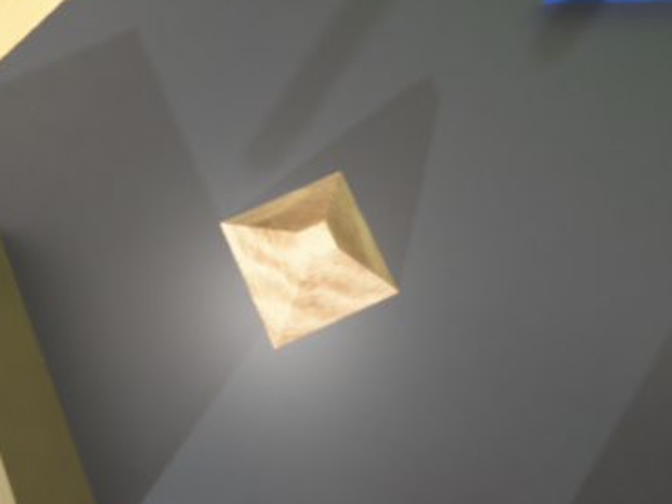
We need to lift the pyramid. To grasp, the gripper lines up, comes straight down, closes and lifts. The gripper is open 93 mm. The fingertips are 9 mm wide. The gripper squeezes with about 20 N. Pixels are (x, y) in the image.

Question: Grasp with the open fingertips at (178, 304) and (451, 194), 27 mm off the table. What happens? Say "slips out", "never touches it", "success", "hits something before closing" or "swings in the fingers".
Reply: success
